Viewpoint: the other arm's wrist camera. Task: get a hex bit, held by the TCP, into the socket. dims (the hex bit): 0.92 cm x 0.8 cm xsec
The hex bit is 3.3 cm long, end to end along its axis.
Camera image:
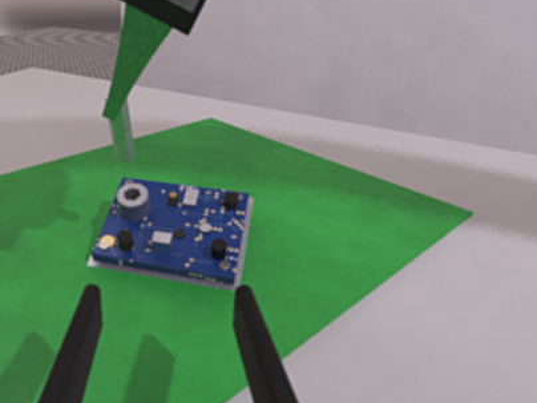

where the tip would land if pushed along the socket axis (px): (132, 196)
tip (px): (125, 157)
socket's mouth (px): (132, 194)

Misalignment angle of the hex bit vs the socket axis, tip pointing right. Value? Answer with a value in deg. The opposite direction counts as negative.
0
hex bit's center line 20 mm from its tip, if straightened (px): (119, 121)

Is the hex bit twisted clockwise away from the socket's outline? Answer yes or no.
No

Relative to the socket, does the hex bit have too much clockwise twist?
No.
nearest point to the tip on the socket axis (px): (125, 154)
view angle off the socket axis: 44°

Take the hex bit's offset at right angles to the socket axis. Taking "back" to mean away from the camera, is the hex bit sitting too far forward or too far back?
too far forward
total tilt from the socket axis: 2°
